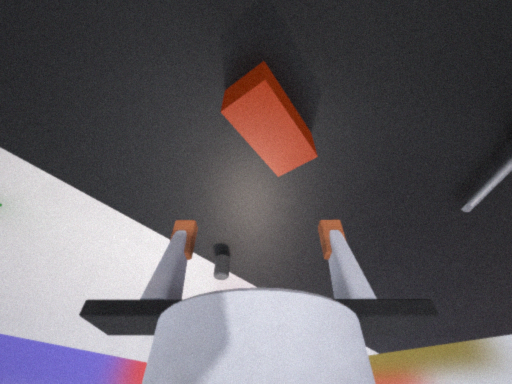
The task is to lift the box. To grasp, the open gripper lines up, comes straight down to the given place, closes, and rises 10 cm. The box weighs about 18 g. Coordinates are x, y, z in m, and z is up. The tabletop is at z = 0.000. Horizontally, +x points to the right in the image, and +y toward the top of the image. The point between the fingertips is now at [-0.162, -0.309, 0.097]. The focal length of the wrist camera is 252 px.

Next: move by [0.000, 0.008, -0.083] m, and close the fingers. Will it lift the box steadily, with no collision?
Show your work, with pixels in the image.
Open fingertips: [213, 125] and [300, 124]
Their height above the table: 0.014 m
Way in: a finger hits the box at [304, 141].
Answer: No.
